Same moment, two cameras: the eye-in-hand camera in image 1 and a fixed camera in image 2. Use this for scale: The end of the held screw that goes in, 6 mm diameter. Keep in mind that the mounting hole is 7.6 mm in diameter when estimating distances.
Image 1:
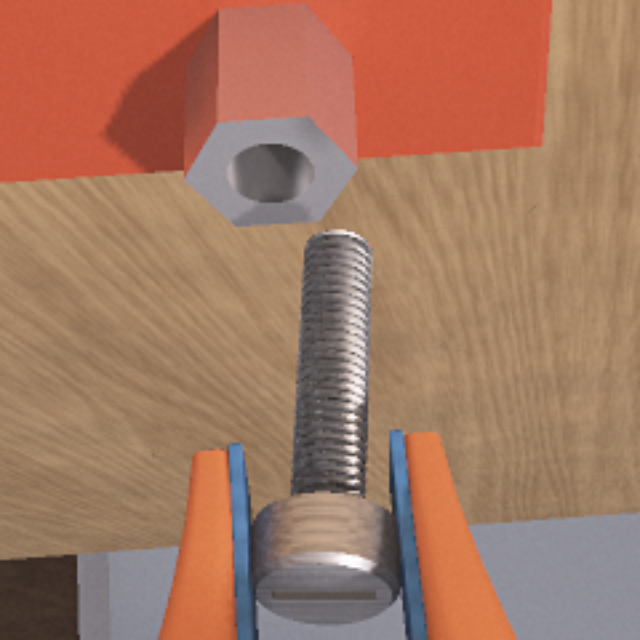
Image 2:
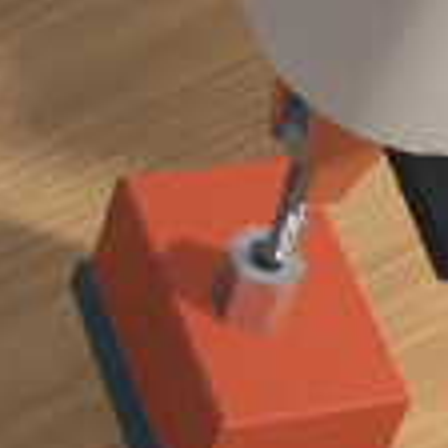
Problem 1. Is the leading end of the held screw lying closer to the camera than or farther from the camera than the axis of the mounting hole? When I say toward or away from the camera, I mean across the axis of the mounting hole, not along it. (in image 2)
Closer
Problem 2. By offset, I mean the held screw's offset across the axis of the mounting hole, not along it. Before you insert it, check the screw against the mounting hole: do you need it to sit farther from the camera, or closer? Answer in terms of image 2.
Farther
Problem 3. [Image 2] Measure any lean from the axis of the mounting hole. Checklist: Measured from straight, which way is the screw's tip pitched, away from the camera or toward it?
The tip is pitched 3° toward the camera.
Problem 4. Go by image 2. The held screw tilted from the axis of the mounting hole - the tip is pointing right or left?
Right
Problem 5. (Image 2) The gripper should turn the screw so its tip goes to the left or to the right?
So the tip goes to the left.
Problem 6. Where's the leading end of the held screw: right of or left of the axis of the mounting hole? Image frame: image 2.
Right
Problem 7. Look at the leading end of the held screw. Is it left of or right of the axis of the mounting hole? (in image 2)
Right
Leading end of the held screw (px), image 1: (338, 249)
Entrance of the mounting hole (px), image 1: (270, 173)
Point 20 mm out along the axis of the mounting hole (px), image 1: (273, 357)
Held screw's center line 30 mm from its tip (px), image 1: (325, 558)
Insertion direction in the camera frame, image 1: [-0.04, -0.84, 0.54]
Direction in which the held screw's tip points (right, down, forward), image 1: [0.03, -0.85, 0.53]
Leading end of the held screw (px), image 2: (279, 252)
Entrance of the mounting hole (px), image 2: (266, 255)
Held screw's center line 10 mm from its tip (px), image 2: (291, 214)
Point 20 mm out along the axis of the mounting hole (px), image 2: (293, 184)
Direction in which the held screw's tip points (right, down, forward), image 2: [-0.24, 0.78, 0.58]
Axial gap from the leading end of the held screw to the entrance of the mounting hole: 7.7 mm
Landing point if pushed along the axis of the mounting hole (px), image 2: (268, 279)
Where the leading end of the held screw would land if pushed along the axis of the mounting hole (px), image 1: (335, 182)
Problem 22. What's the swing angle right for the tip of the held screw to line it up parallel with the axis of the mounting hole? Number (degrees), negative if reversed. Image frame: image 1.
-4
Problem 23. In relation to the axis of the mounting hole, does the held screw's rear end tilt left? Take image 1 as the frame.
Yes
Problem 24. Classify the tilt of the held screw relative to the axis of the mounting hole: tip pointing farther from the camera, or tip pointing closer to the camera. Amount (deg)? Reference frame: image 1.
Closer, 1°
